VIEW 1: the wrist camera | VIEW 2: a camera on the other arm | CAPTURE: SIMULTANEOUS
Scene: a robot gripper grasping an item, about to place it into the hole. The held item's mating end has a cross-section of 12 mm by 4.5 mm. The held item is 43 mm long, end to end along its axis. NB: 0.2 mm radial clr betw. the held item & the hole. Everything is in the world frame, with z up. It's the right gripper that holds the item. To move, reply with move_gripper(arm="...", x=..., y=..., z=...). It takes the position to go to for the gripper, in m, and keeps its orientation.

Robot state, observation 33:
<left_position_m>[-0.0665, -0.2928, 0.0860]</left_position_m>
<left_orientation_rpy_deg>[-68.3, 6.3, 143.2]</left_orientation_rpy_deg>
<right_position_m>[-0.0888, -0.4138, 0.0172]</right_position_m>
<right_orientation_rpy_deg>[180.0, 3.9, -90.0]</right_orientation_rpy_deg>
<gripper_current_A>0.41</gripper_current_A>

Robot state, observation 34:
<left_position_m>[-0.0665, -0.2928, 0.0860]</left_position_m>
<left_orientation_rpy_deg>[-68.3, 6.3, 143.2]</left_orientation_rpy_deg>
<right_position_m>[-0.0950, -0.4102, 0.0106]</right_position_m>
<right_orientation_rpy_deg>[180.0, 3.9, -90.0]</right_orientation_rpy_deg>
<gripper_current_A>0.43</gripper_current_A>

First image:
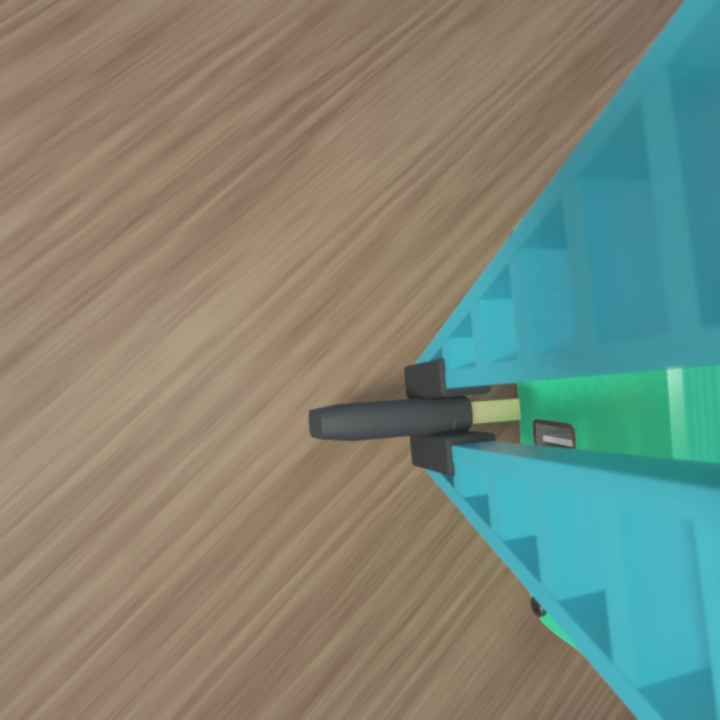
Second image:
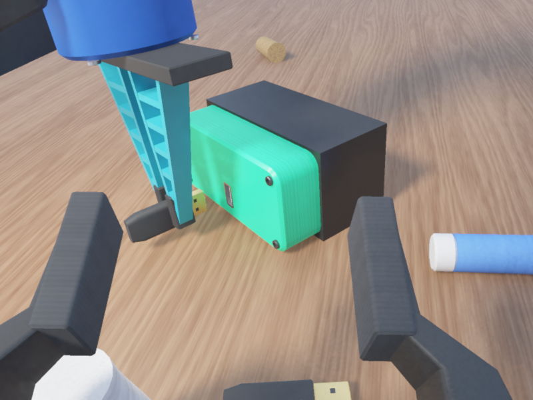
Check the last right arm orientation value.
[180.0, 3.9, -90.0]
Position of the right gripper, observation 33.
[-0.0888, -0.4138, 0.0172]
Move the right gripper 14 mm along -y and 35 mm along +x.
move_gripper(arm="right", x=-0.0600, y=-0.4242, z=0.0106)
